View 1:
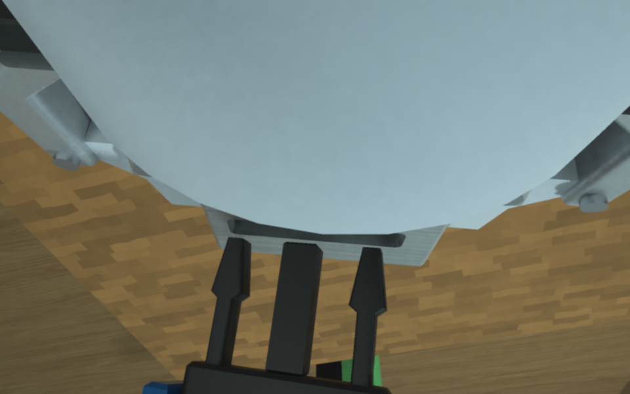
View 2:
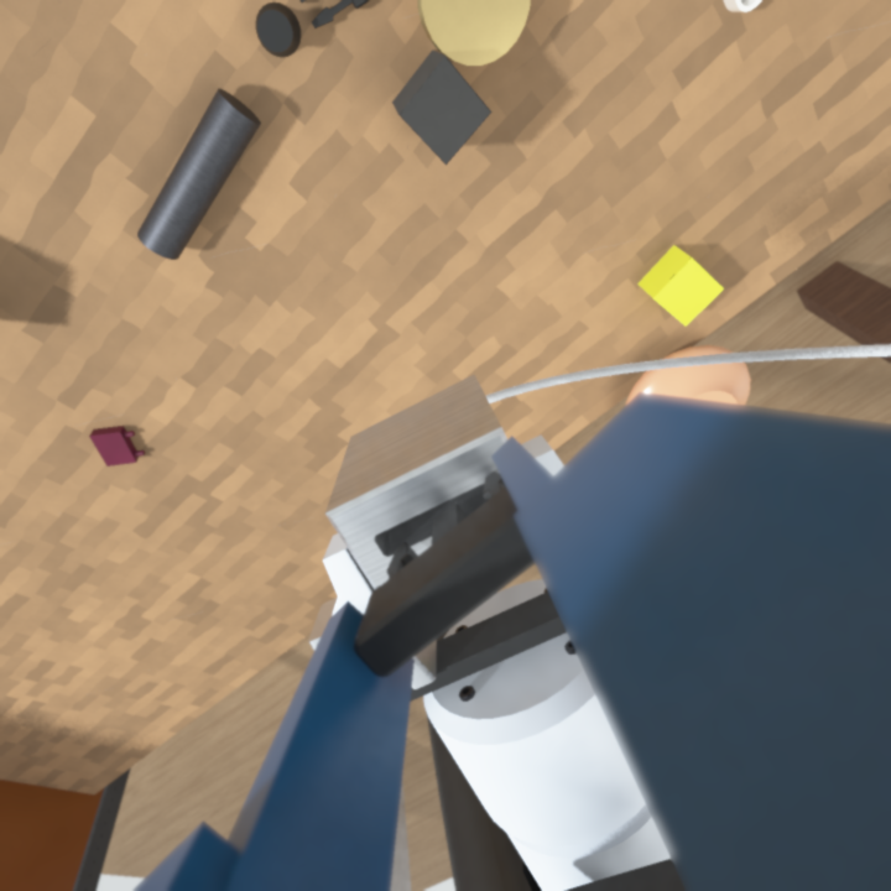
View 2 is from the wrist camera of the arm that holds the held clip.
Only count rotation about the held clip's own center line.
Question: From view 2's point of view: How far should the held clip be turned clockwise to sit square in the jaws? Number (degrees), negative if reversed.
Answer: -6
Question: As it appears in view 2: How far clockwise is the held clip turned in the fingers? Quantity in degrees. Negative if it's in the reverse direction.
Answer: 6
